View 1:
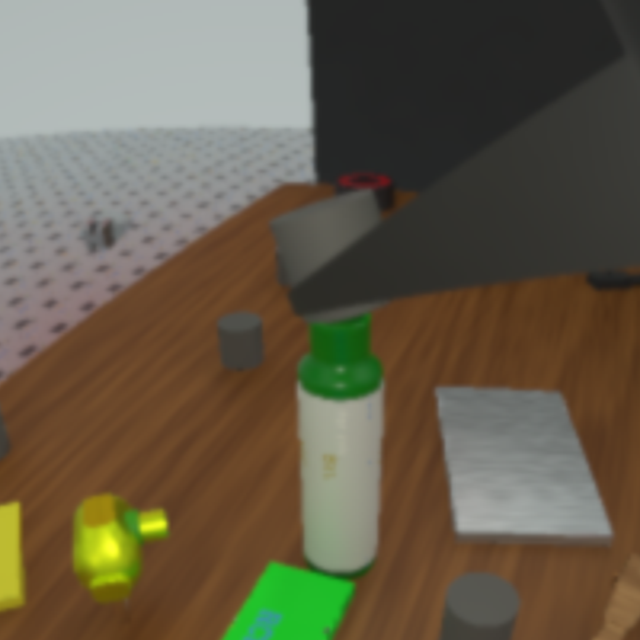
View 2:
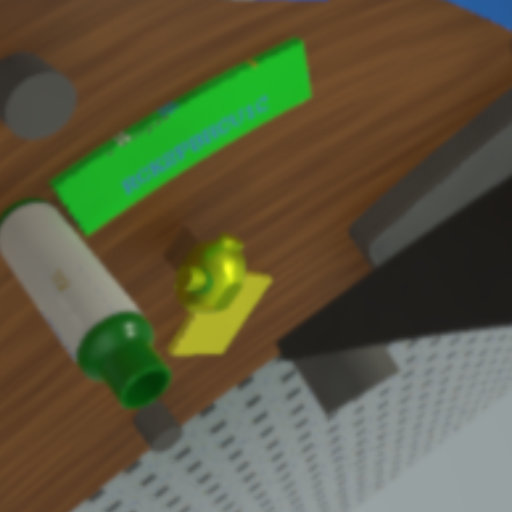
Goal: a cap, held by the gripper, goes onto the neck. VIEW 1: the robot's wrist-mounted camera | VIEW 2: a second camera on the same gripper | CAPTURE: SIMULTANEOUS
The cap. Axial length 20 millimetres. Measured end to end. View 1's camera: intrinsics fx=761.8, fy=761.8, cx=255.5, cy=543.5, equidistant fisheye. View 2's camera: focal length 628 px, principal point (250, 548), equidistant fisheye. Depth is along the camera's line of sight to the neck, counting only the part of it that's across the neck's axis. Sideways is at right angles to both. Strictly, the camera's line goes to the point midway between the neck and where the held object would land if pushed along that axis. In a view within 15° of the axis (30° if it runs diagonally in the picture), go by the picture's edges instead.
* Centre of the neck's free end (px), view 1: (339, 314)
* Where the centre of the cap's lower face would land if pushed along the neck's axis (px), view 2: (259, 262)
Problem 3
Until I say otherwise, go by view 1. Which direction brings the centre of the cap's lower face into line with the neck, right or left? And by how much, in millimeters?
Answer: 3 mm left
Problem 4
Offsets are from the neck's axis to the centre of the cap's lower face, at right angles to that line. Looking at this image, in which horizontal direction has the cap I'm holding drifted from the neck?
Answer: To the right.
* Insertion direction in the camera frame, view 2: [-0.57, -0.78, 0.25]
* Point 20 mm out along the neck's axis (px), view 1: (338, 239)
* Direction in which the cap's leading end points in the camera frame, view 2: [-0.54, -0.84, -0.10]
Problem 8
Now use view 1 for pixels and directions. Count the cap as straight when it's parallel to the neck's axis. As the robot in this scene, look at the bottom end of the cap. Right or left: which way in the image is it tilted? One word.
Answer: right
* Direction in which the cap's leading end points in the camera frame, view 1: [0.34, 0.82, 0.46]
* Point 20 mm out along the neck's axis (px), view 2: (187, 443)
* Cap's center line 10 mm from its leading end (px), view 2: (340, 357)
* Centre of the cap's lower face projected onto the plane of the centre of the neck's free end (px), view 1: (353, 403)
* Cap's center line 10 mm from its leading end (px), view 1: (337, 255)
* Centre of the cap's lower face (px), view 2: (316, 320)
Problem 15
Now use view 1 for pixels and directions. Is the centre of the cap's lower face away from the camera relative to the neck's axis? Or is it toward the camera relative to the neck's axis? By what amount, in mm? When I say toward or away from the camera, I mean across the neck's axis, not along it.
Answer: 43 mm toward
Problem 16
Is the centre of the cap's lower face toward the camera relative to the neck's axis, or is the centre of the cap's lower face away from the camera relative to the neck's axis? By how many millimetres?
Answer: 43 mm toward
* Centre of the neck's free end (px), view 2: (146, 388)
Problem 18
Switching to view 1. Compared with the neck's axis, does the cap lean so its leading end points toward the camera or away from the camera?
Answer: Toward
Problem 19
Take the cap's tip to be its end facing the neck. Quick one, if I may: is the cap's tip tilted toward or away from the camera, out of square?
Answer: Toward
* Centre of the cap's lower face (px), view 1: (353, 304)
